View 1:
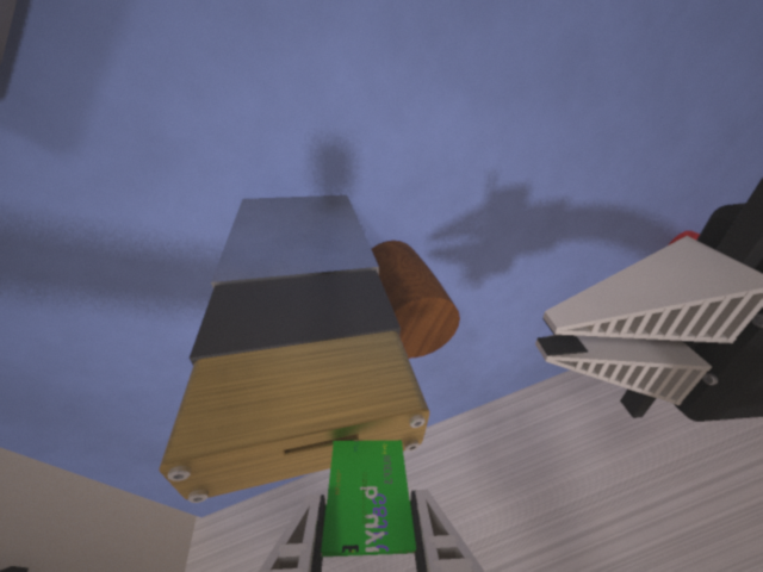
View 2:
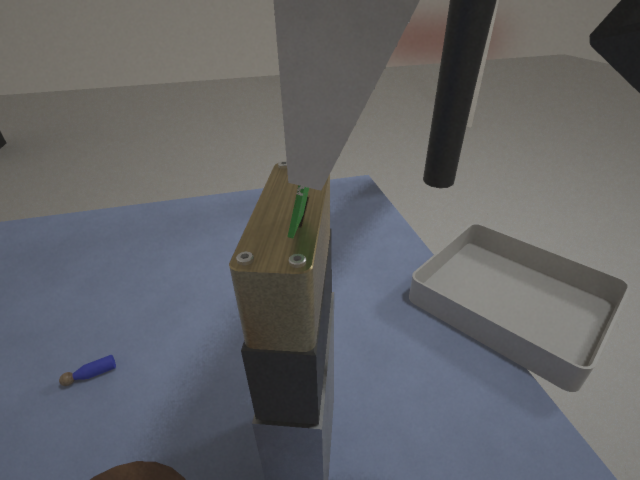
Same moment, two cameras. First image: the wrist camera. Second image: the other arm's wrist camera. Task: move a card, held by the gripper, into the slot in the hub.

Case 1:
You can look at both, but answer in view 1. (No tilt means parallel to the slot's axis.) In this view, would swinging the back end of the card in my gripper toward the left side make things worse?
Yes
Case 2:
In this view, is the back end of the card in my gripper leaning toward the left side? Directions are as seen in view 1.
Yes
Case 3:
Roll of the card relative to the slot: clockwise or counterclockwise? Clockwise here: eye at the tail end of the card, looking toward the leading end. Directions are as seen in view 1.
Clockwise
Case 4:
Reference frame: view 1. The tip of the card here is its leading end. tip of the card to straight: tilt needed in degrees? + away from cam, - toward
-14°
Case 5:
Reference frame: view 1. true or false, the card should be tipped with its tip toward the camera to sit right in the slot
true
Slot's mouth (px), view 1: [321, 444]
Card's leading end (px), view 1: [367, 442]
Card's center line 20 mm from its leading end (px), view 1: [368, 502]
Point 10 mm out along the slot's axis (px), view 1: [324, 475]
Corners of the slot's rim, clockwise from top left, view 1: [283, 450], [357, 434], [357, 439], [285, 455]
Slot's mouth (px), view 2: [301, 210]
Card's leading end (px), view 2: [295, 225]
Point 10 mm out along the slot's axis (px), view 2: [300, 188]
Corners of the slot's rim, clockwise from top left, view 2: [301, 195], [308, 195], [301, 226], [293, 226]
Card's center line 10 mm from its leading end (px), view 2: [301, 201]
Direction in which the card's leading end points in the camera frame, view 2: [-0.22, 0.88, 0.42]
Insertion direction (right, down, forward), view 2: [0.02, 0.82, 0.58]
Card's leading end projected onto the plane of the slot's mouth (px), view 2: [296, 231]
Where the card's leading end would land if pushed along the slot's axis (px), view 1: [366, 434]
